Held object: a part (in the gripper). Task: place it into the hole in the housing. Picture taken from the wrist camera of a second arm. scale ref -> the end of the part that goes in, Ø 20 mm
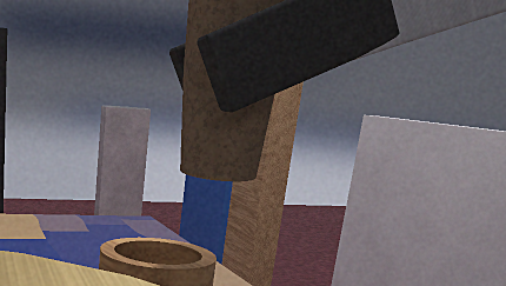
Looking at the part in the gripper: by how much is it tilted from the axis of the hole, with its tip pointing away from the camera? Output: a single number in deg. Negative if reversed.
3
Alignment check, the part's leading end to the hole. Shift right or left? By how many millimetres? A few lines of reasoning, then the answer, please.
Tip at (217, 173), hole at (158, 251)
Gap along the axis ≈ 18.8 mm
Pushed straight in, it lands at (207, 254)
Its miss has a component of 49.5 px right
Scale that way ≈ 4.33 px/mm
Offset = 49.5 / 4.33 = 11.4 mm
Answer: left, 11.4 mm
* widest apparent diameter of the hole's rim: 88 px
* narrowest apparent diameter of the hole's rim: 22 px
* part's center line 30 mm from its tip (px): (236, 30)
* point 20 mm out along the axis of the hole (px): (166, 164)
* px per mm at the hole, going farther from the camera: 1.1
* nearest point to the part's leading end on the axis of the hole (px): (166, 170)
